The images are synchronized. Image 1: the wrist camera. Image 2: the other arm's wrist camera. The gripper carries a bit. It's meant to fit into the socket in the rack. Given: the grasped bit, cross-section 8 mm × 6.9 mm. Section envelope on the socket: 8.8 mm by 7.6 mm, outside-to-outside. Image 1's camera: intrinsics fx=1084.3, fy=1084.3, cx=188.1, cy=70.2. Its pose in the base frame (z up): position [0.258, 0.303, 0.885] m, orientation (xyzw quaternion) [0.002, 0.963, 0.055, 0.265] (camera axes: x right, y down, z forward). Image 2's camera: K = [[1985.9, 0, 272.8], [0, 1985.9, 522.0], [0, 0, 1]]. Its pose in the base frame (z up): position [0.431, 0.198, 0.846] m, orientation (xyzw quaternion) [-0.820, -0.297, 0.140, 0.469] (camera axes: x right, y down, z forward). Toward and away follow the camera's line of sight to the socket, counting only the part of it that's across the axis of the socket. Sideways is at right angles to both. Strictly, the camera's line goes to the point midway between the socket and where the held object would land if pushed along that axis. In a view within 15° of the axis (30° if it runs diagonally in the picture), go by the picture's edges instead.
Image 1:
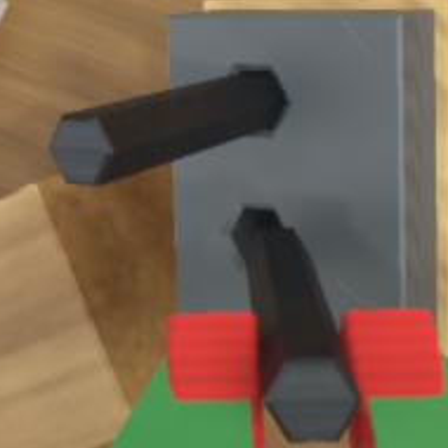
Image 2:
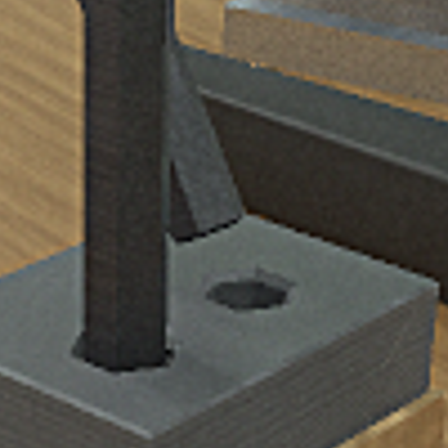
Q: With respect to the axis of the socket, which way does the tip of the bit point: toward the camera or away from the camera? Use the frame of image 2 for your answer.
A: Toward
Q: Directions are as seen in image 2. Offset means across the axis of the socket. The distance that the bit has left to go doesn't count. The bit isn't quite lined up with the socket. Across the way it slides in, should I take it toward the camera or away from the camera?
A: toward
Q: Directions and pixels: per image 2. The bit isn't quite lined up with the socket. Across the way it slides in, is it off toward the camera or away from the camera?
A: away
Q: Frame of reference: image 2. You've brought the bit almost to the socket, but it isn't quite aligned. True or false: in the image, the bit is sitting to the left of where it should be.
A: True
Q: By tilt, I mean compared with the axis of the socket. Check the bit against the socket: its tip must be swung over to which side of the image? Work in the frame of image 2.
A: Left
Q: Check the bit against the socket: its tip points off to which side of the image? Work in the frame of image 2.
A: Right
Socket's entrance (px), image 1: (256, 239)
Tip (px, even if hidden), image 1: (276, 254)
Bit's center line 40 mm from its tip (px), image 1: (305, 371)
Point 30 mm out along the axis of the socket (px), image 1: (126, 307)
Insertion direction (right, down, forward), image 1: [0.51, -0.11, 0.85]
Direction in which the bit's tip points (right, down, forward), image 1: [0.02, -0.08, 1.00]
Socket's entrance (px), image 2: (247, 288)
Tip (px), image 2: (211, 231)
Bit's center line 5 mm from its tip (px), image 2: (192, 183)
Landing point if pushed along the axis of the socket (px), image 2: (209, 273)
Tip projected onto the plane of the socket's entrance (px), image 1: (292, 245)
